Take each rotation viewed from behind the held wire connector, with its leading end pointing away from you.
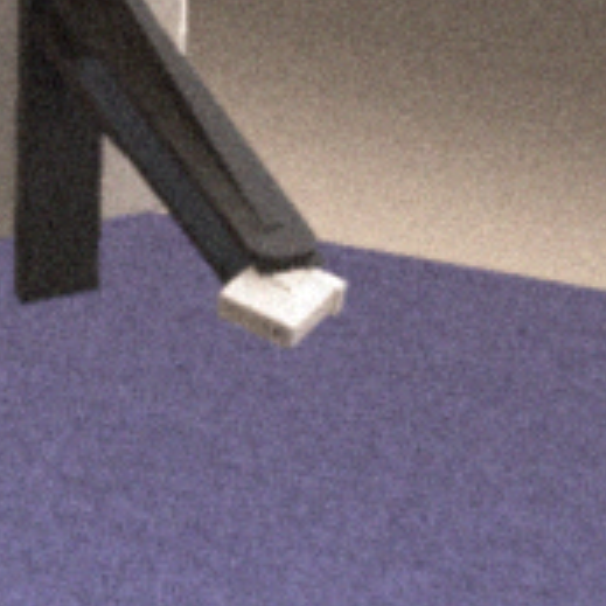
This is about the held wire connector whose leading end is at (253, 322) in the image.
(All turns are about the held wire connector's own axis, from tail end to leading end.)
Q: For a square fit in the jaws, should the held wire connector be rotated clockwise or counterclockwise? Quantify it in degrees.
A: 7 deg clockwise

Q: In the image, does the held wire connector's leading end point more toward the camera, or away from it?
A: toward

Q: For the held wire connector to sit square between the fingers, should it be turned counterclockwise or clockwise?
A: clockwise
